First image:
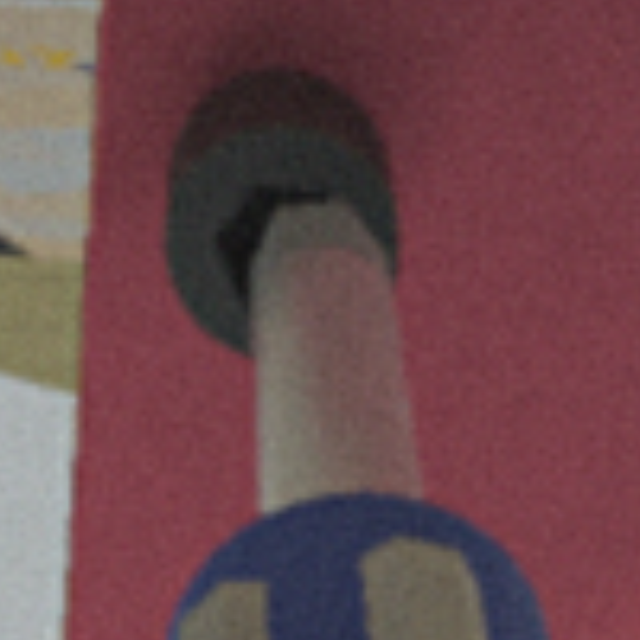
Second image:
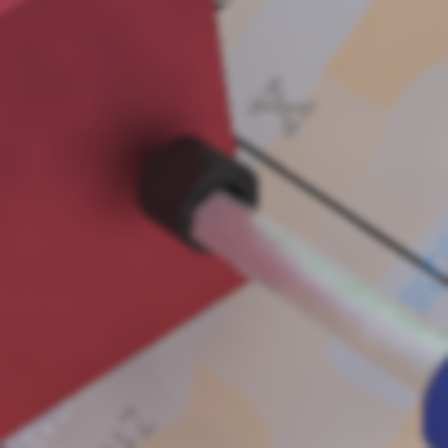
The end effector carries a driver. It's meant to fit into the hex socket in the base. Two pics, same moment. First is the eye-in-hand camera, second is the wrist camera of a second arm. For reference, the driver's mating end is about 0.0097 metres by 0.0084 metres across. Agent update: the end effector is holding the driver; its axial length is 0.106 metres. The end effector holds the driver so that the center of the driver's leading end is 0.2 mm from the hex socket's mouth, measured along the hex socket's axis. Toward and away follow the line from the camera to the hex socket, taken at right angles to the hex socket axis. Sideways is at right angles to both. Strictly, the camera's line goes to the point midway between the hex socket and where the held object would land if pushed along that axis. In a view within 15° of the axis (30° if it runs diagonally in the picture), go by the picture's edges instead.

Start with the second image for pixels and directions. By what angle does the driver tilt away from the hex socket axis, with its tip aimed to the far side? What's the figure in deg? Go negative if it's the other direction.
0
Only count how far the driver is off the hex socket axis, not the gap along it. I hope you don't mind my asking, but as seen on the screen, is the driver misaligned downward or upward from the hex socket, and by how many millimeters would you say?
Downward, 1.9 mm
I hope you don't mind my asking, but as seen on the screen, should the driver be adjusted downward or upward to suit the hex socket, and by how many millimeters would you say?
Upward, 1.9 mm
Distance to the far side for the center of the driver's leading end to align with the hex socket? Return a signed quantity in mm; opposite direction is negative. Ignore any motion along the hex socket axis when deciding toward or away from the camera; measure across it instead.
+1.8
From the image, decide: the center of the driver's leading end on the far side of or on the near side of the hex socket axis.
near side
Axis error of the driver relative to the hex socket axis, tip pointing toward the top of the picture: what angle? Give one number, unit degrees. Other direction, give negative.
0
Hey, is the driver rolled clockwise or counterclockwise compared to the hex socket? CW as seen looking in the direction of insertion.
counterclockwise
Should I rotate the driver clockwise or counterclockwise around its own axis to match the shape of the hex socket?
clockwise
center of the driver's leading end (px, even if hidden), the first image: (318, 261)
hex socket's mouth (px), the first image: (283, 250)
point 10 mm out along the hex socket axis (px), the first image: (285, 306)
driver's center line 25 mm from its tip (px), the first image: (333, 414)
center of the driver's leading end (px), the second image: (211, 216)
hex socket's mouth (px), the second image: (223, 209)
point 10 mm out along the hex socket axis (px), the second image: (263, 235)
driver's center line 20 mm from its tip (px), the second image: (294, 270)
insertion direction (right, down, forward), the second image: [-0.49, -0.45, 0.75]
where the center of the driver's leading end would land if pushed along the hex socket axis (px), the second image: (211, 215)
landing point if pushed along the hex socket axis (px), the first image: (318, 260)
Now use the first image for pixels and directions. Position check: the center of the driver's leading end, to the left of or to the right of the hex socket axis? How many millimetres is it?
2.5 mm right
